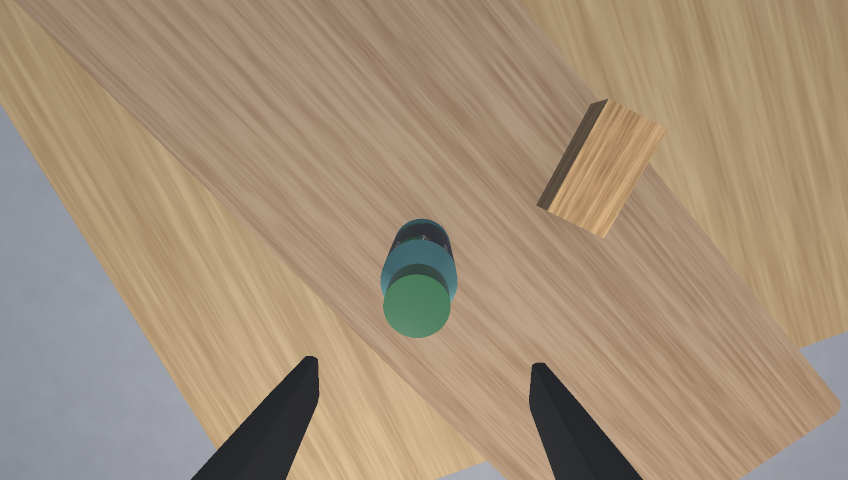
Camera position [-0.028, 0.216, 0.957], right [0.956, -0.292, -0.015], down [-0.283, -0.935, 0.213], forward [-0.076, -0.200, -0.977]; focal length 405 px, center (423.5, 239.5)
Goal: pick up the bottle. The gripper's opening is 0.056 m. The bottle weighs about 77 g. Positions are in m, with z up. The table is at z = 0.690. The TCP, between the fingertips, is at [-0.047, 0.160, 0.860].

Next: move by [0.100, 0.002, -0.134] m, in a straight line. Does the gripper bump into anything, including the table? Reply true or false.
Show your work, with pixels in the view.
Path of the gripper's tip: [424, 380] to [595, 202]
Height above the table: 0.170 m to 0.036 m
Nothing is in the way.
Answer: false

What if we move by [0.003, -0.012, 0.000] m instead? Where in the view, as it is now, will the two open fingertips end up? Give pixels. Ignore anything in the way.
[343, 414] and [550, 420]

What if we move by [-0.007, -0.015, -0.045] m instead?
[346, 351] and [493, 355]

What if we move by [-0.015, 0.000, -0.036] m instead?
[307, 333] and [465, 337]

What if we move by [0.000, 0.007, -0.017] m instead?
[325, 326] and [511, 331]

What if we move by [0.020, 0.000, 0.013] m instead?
[383, 386] and [627, 392]
